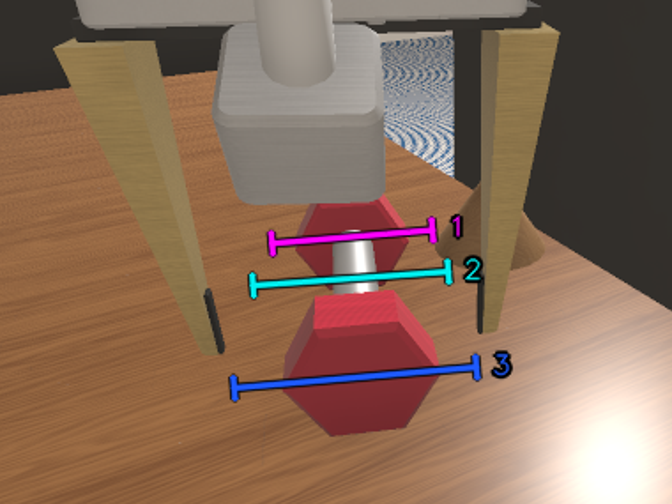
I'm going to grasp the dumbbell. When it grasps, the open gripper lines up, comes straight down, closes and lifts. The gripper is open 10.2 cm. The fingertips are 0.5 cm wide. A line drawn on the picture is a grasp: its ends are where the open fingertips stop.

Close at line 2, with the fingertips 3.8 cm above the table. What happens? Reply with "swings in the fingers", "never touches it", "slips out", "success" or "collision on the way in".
slips out
